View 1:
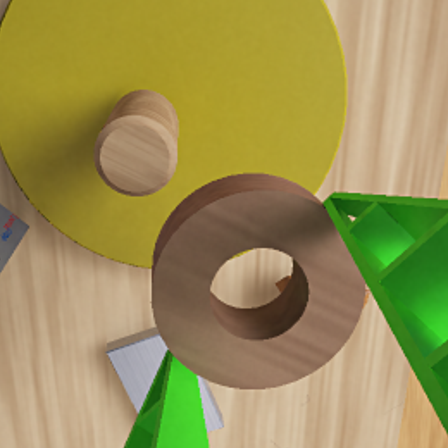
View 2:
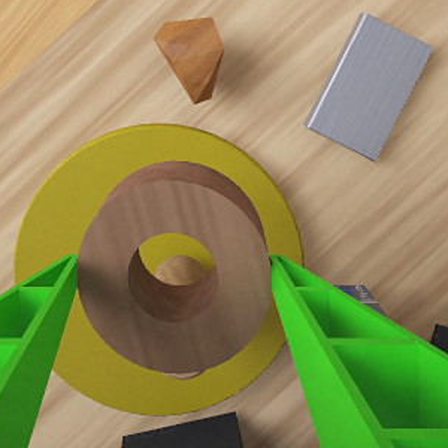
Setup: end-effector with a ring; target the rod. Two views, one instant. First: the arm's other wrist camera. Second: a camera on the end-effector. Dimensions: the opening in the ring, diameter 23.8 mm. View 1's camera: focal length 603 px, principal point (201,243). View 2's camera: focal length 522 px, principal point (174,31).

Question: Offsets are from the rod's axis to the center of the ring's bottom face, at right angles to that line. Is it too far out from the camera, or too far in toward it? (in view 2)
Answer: Too far in toward the camera, 39.7 mm.
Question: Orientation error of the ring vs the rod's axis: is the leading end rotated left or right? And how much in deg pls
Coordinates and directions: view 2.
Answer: 5° right
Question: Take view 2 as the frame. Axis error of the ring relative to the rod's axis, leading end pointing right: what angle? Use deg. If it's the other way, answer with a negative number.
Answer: +5
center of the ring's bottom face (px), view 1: (248,267)
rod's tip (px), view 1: (135,159)
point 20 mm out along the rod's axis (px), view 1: (129,181)
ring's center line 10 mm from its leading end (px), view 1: (254,281)
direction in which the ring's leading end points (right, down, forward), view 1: [-0.07, -0.32, 0.95]
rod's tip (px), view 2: (182,349)
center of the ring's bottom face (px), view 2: (178,246)
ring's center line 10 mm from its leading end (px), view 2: (175,262)
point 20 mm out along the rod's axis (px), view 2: (183,392)
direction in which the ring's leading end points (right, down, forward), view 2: [0.09, -0.04, 1.00]
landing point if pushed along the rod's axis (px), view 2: (177,227)
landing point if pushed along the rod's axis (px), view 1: (243,245)
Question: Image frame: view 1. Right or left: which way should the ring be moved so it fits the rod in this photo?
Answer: left
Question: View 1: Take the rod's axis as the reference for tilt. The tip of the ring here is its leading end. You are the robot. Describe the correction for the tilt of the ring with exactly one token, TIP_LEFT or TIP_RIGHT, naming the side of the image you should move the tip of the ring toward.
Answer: TIP_RIGHT
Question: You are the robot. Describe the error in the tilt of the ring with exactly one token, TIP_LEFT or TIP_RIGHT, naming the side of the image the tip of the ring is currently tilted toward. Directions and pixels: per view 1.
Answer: TIP_LEFT
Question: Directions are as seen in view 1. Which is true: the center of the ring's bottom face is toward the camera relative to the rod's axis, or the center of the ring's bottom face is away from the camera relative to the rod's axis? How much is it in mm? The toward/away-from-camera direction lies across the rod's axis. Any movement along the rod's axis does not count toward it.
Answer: 26.9 mm away
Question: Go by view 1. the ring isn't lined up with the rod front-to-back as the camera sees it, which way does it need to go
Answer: forward, toward the camera
